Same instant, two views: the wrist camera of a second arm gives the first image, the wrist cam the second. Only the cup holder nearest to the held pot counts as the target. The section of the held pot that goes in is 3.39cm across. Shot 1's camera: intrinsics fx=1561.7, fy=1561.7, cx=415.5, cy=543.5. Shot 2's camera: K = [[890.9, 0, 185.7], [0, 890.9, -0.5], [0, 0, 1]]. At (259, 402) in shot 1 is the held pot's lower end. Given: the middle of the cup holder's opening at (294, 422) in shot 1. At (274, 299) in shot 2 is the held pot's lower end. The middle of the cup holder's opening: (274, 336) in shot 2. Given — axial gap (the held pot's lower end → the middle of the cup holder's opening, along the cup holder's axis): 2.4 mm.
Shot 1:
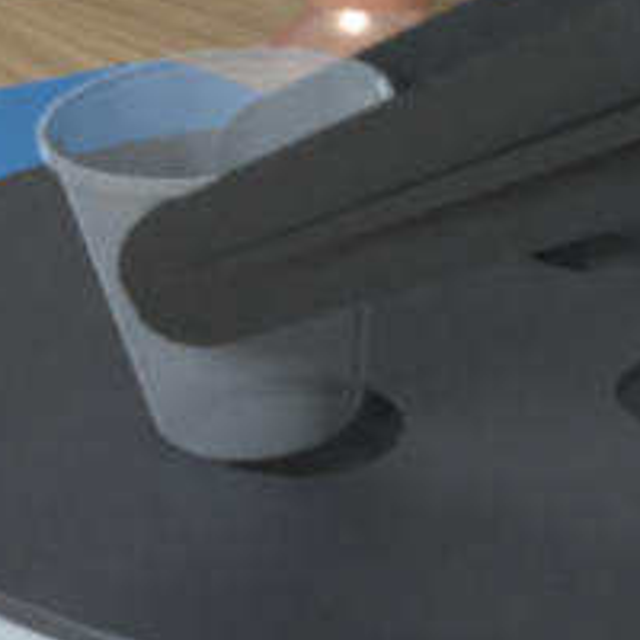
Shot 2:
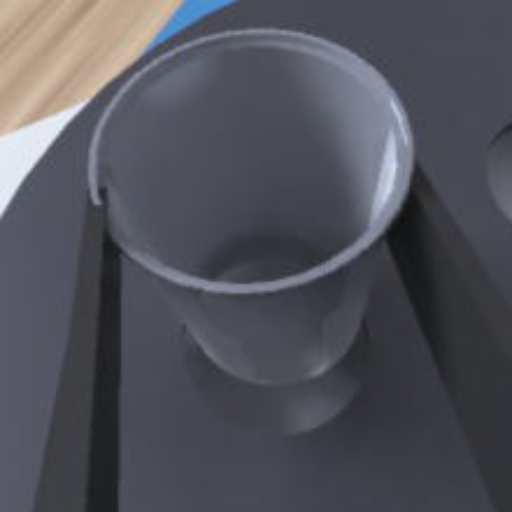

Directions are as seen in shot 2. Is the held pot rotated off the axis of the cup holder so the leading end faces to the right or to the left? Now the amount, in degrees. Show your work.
Leading end at (274, 299)
30 mm back along its center line: (259, 213)
If it were straight, that would be at (278, 225)
The difference has a component of 19.8 px to the left
At about 5.81 px/mm, that's 19.8 / 5.81 = 3.4 mm
Its tail end leans asin(3.4 / 30) = 7° that way, so its leading end points to the right
Answer: 7° right

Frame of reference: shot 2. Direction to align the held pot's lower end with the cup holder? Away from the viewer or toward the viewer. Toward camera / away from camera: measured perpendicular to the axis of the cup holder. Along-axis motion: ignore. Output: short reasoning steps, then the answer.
Shot 2: leading end at (274, 299), cup holder at (274, 336)
Shot 1: leading end at (259, 402), cup holder at (294, 422)
Let g be the gap along the axis, d the offset away from shot 2's camera, and s the offset to the right in shot 2
s ≈ -0.3 mm
In shot 2 it looks 6.7 mm out along the axis: 0.37 g + 0.93 d = 6.7
In shot 1 it looks 3.2 mm out along the axis: 0.89 g + 0.2 d + 0.42 s = 3.2
Solving: g = 2.3 mm, d = 6.3 mm
Answer: Toward

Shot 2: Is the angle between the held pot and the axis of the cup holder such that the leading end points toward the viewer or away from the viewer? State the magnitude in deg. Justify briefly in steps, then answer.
Leading end at (274, 299)
30 mm back along its center line: (259, 213)
If it were straight, that would be at (278, 225)
The difference has a component of 11.0 px away from the viewer
At about 5.21 px/mm, that's 11.0 / 5.21 = 2.1 mm
Its tail end leans asin(2.1 / 30) = 4° that way, so its leading end points toward the viewer
Answer: 4° toward

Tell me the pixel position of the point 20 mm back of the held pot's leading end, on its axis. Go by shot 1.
(243, 292)

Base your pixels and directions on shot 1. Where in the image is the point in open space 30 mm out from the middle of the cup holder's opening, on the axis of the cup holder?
(294, 248)

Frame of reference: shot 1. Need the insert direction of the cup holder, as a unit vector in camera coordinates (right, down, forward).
[-0.04, 0.85, 0.53]

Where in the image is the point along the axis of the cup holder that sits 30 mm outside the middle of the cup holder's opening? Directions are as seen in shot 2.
(278, 265)

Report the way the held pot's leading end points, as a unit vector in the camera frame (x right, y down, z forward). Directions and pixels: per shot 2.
[0.16, 0.73, 0.67]

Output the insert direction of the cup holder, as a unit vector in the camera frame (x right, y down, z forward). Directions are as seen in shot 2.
[0.05, 0.67, 0.74]

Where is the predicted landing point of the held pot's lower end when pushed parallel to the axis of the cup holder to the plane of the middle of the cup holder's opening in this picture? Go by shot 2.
(274, 304)

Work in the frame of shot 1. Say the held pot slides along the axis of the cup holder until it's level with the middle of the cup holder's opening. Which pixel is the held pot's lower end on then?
(259, 415)

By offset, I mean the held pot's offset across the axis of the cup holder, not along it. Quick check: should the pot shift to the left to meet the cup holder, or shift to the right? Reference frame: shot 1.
It should shift to the right.
